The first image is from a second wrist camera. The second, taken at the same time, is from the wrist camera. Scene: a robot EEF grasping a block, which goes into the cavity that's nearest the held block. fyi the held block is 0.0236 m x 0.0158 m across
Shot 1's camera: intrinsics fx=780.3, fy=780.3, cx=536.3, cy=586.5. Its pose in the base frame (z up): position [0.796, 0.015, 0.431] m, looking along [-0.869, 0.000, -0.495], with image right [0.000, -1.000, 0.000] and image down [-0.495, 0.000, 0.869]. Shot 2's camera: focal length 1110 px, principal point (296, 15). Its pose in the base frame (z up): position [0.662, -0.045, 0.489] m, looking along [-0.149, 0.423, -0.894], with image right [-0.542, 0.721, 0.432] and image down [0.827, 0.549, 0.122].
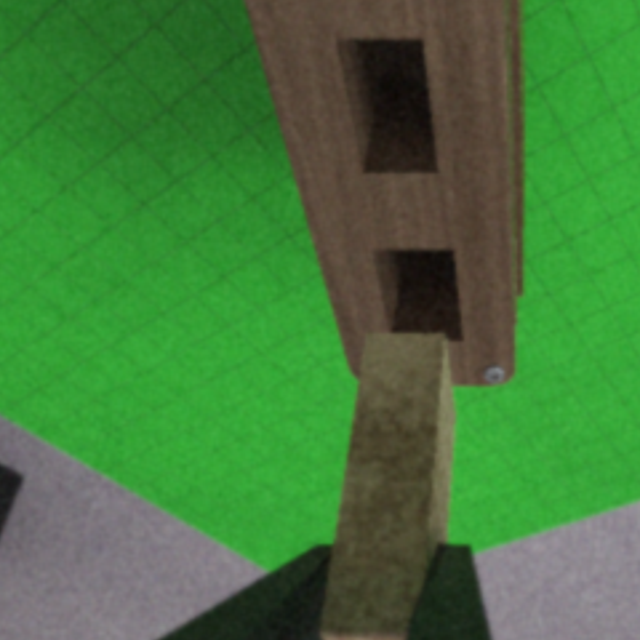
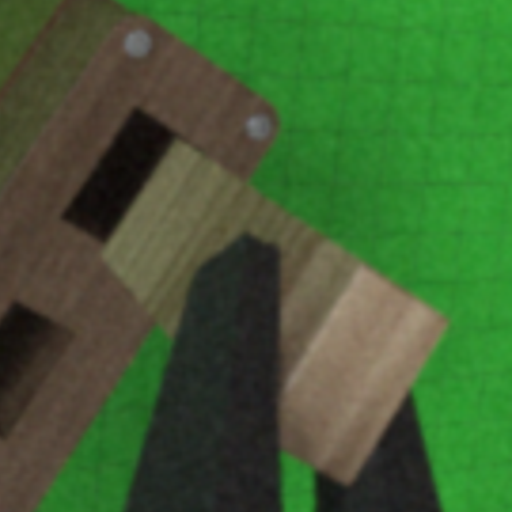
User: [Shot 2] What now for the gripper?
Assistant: It's lined up and straight, so push it straight in.
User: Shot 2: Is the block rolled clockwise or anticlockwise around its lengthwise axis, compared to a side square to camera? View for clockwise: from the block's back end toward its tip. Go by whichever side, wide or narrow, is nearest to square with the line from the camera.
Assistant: anticlockwise
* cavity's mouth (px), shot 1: (420, 298)
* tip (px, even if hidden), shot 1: (413, 375)
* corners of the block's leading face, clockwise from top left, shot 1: (368, 333), (443, 333), (453, 412), (387, 412)
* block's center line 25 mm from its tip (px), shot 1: (403, 468)
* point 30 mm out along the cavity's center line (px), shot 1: (409, 397)
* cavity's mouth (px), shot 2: (134, 183)
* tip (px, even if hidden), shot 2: (173, 217)
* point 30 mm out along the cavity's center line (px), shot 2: (186, 228)
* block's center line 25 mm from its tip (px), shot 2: (226, 263)
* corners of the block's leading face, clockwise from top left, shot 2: (177, 141), (240, 182), (169, 291), (102, 253)
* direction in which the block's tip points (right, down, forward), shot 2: [-0.43, -0.13, 0.89]
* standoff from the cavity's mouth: 24 mm
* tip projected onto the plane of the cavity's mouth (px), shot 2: (132, 182)
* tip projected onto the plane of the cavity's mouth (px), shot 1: (421, 298)
